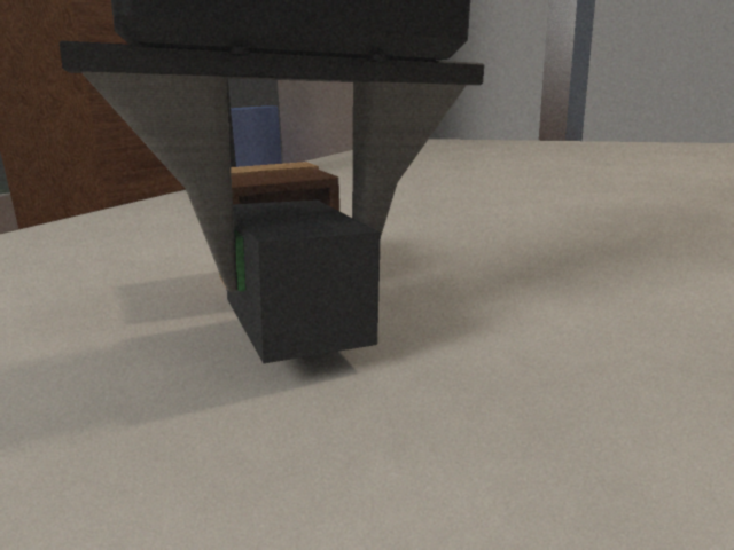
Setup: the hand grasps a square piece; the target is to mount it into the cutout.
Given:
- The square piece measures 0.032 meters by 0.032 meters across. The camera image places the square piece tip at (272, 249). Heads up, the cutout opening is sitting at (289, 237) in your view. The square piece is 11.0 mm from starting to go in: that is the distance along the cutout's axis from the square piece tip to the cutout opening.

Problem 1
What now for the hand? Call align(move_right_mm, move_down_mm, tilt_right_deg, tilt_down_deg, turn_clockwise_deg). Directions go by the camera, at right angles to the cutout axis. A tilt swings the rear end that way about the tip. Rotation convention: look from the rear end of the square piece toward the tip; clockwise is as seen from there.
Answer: align(9.1, -0.9, 0, 0, -3)
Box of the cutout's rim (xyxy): [240, 188, 334, 286]
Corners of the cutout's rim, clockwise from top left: (240, 196), (330, 188), (334, 272), (249, 286)
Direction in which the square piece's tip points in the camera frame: [-0.40, -0.28, 0.87]
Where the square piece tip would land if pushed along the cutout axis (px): (265, 241)
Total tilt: 0°
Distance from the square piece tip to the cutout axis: 9.1 mm
